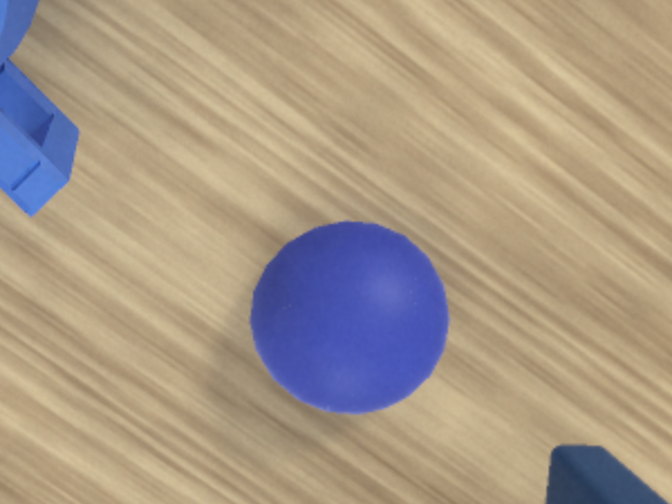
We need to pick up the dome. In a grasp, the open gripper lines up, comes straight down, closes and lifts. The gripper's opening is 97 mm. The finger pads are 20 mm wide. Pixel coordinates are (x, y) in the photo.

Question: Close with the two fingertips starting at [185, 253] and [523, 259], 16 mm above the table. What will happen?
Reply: It slips out of the fingers as they lift.
